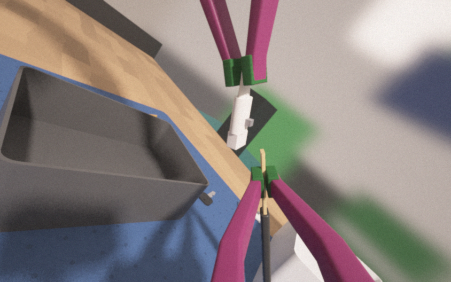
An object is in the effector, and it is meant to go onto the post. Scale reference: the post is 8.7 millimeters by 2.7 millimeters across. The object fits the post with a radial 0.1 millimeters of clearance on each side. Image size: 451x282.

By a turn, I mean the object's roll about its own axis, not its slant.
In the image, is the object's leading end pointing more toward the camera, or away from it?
away
